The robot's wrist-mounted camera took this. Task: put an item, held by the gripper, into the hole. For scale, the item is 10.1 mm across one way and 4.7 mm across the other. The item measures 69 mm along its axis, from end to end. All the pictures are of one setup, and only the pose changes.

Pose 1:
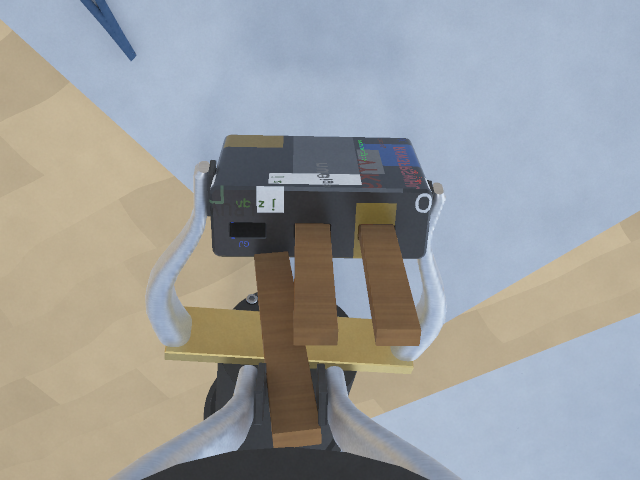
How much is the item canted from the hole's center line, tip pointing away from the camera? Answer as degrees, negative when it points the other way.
-2
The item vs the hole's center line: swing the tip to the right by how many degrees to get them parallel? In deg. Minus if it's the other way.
7
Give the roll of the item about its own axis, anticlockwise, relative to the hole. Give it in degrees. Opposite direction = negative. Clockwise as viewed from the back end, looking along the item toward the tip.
3
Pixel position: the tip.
[271, 259]
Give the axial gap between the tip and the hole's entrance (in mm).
2.2

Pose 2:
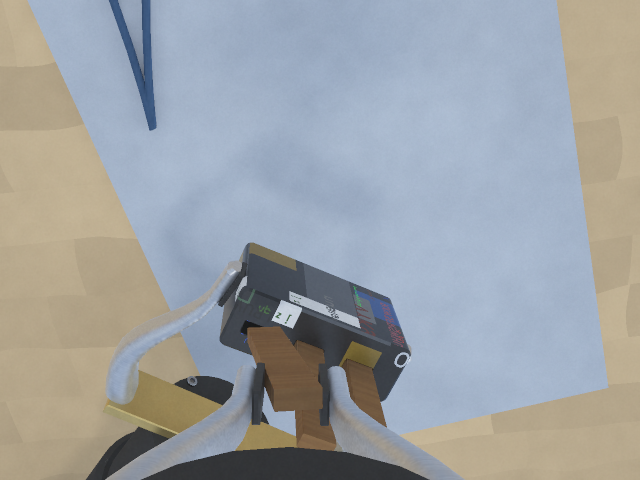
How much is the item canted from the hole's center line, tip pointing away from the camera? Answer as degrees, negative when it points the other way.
18
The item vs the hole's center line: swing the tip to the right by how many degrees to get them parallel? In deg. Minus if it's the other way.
6
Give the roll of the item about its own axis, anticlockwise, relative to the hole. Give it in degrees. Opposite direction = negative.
23
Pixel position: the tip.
[264, 334]
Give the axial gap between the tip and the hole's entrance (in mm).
19.9

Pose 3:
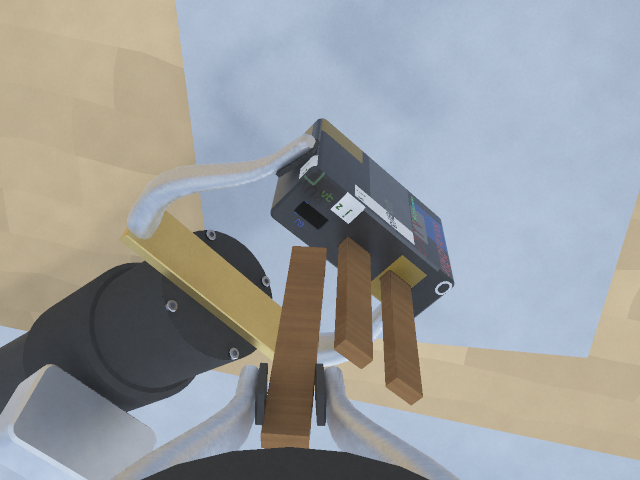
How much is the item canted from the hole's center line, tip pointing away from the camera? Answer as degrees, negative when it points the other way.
-2
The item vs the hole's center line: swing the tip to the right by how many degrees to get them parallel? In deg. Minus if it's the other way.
-1
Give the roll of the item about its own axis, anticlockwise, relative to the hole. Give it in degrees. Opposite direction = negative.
40
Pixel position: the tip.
[309, 253]
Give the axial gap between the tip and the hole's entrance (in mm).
19.5

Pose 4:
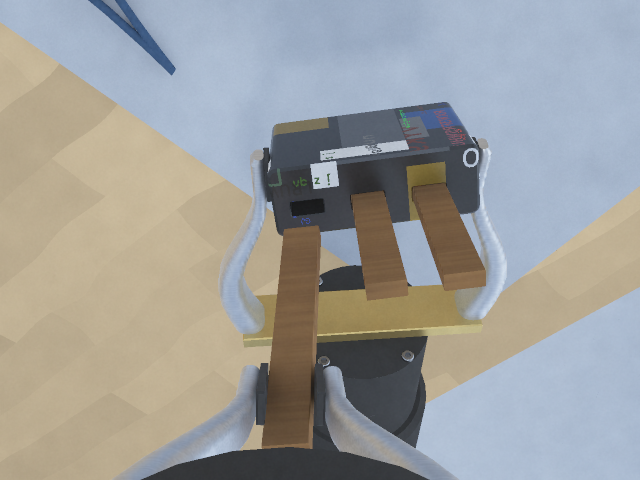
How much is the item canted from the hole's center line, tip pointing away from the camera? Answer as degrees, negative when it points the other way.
-14
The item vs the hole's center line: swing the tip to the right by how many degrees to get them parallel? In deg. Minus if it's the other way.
-3
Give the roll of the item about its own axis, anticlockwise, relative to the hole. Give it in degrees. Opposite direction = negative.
2
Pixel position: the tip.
[302, 233]
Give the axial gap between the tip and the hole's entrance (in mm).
16.3

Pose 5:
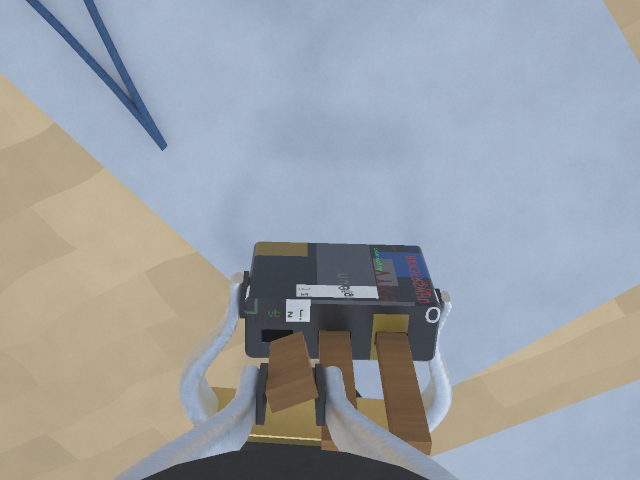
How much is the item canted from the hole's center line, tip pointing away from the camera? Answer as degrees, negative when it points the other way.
26
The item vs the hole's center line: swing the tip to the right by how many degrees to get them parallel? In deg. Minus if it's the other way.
1
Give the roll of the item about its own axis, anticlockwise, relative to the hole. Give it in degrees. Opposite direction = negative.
20
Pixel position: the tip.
[288, 343]
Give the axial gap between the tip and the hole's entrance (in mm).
14.3

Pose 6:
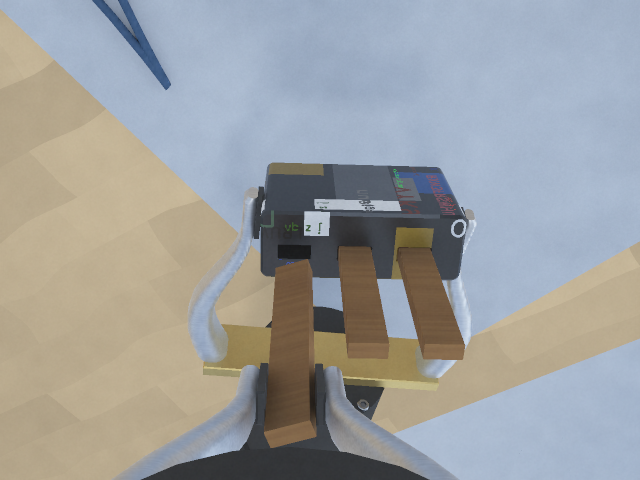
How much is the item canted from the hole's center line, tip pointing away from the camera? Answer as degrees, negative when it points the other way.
0
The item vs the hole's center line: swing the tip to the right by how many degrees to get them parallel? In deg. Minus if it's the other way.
0
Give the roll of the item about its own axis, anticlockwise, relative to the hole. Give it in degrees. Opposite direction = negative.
19
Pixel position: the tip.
[294, 269]
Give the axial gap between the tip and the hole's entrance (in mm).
11.1

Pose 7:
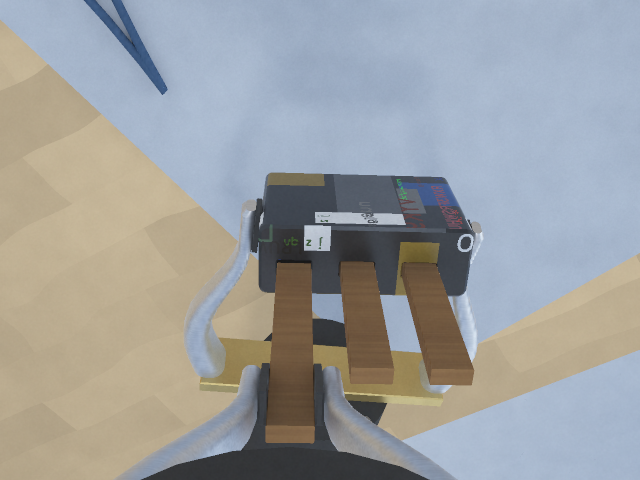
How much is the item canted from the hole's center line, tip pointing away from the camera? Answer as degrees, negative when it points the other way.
0
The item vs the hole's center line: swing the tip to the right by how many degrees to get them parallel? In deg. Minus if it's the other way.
0
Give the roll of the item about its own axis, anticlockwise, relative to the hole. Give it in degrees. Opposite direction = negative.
0
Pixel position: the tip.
[293, 269]
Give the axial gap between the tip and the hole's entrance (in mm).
1.2

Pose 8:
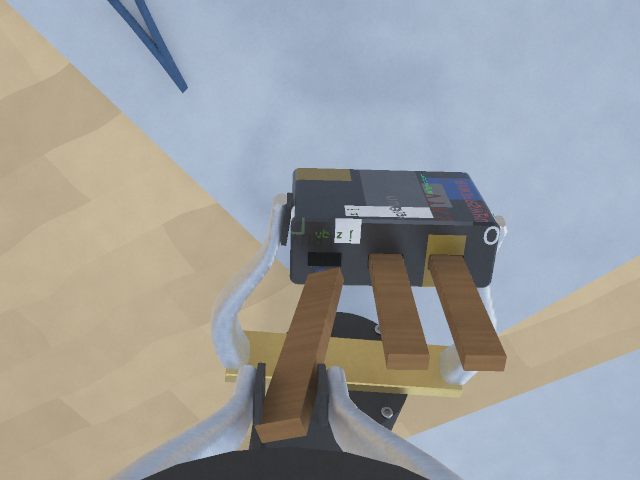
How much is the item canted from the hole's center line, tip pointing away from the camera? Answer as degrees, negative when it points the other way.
3
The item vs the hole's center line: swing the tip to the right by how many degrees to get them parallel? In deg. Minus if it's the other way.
-9
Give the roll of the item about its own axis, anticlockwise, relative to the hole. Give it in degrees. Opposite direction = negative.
21
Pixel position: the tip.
[325, 277]
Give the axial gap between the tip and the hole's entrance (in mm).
7.8
